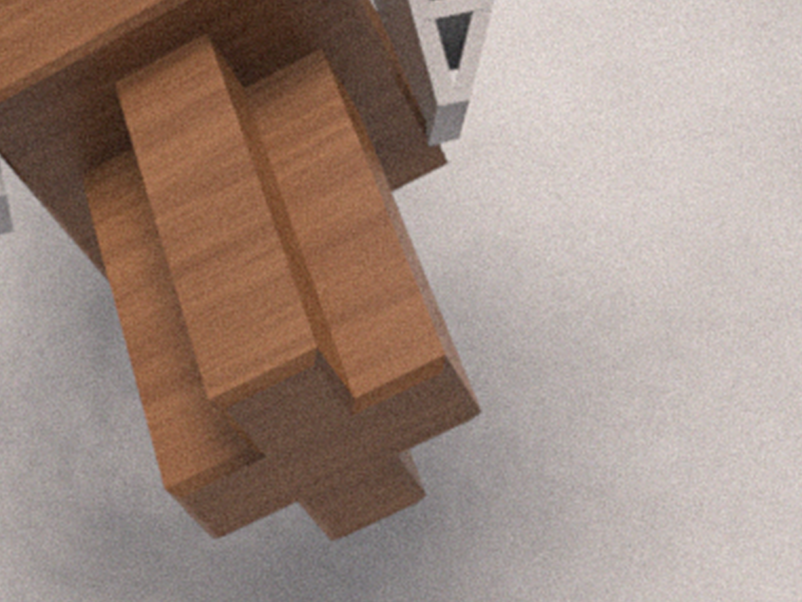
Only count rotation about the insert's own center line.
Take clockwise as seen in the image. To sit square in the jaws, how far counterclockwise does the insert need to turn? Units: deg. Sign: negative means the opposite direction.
-23

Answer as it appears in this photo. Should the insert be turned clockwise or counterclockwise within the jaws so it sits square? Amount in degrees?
clockwise, 23°

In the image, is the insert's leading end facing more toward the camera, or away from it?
toward

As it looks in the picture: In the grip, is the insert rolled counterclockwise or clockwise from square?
counterclockwise
